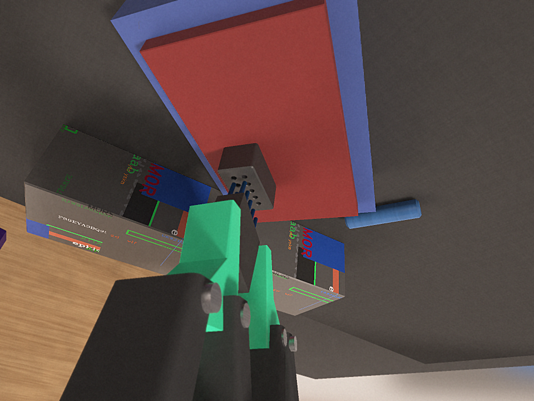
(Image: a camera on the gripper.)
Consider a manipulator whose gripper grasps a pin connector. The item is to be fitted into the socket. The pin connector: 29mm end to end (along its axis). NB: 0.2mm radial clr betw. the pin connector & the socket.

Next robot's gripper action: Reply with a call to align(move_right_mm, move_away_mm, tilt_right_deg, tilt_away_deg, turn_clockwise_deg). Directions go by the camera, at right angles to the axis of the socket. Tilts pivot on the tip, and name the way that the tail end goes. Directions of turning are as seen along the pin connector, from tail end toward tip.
align(-0.1, -0.1, 4, 19, -2)
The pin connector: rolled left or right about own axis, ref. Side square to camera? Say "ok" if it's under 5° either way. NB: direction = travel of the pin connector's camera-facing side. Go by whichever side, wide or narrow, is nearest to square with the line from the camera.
Left
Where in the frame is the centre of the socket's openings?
(246, 191)
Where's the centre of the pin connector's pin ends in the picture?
(245, 201)
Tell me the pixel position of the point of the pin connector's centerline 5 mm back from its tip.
(242, 211)
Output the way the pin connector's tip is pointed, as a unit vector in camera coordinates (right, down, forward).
[0.13, -0.57, 0.81]
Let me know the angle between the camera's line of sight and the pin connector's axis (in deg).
37°
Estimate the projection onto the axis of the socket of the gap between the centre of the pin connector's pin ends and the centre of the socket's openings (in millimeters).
4 mm
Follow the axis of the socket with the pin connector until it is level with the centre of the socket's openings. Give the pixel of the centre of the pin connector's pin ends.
(247, 191)
